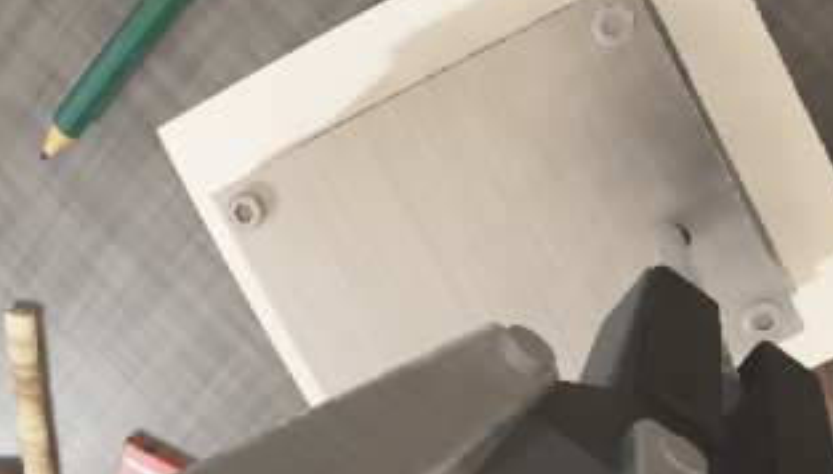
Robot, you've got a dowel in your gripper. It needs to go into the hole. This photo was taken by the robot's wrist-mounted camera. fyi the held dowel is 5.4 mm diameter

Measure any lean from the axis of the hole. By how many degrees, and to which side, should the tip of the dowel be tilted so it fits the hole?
8° to the right
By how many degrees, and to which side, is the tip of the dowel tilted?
8° to the left
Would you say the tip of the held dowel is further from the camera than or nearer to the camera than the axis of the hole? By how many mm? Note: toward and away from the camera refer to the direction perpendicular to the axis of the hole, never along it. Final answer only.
0.3 mm nearer
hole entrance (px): (674, 240)
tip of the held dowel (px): (667, 238)
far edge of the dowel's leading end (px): (665, 254)
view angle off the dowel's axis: 18°
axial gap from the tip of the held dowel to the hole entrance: 0.5 mm
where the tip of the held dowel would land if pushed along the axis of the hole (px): (667, 237)
